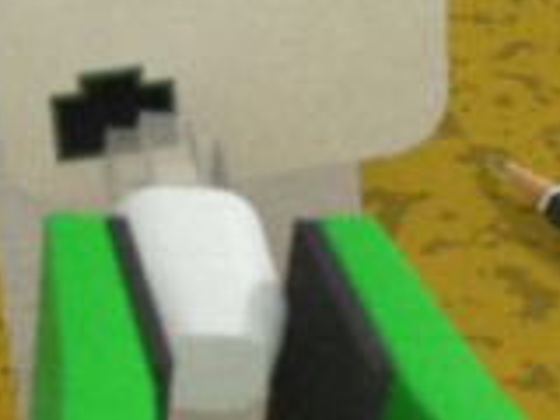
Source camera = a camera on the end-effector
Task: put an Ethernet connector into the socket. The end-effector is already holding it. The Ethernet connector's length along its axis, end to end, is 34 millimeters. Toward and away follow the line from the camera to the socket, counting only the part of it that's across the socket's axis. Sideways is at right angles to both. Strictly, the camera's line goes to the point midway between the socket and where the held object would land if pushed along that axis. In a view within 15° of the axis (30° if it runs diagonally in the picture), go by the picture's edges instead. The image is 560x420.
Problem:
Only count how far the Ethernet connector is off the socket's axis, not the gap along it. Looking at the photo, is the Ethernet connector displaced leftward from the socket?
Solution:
No
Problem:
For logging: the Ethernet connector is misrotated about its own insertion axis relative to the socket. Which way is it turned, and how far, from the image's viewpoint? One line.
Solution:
clockwise 10 degrees
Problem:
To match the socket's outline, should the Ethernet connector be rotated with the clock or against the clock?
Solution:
against
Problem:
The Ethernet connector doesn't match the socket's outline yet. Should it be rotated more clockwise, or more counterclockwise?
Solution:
It should be rotated more counterclockwise.
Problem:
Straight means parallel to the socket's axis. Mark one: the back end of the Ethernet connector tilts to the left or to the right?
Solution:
left
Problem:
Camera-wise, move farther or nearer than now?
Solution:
Nearer
